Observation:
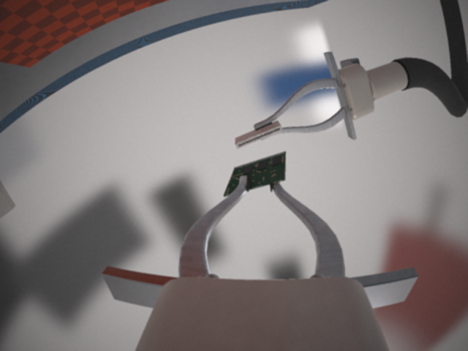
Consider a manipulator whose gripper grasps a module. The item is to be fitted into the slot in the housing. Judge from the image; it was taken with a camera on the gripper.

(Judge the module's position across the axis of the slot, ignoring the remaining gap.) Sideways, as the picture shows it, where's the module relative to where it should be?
Too far left
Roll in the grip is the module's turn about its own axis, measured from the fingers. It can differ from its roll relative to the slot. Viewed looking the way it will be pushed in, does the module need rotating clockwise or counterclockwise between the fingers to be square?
clockwise
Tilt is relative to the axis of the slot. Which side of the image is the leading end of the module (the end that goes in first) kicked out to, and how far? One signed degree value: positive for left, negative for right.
-11.6°
